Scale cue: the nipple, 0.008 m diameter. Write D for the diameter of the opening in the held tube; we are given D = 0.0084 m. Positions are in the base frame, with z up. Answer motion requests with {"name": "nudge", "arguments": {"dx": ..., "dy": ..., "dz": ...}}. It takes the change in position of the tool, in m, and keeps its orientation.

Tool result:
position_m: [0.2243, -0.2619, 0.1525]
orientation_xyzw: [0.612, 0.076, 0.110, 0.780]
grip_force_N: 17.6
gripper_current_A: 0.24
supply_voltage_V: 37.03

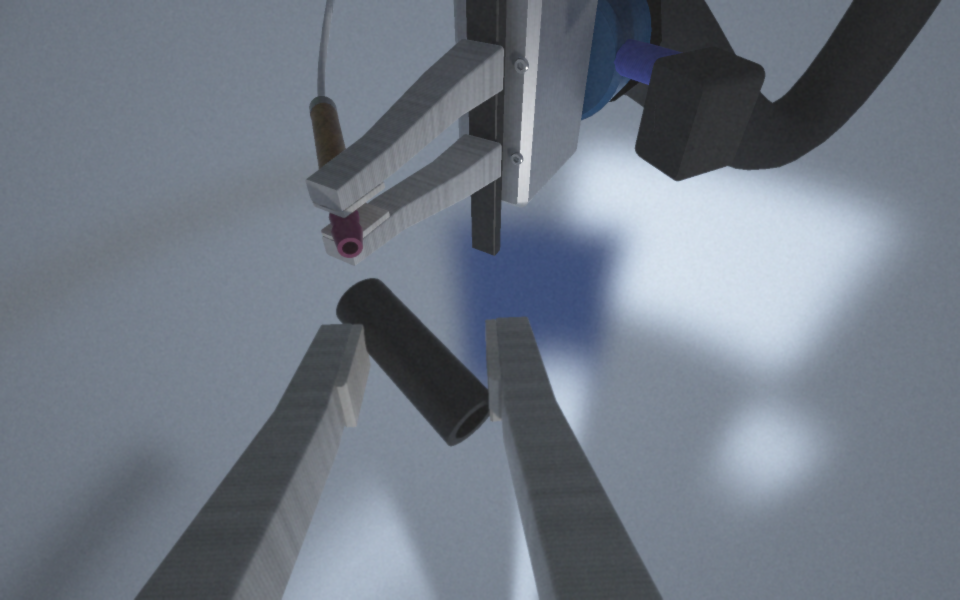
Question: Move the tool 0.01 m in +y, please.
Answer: {"name": "nudge", "arguments": {"dx": 0.0000, "dy": 0.0100, "dz": 0.0000}}
